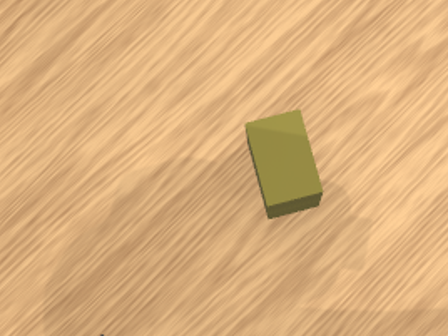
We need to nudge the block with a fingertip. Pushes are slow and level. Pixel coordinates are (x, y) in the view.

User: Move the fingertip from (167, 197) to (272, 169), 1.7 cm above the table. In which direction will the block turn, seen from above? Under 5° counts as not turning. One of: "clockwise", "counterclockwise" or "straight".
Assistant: straight
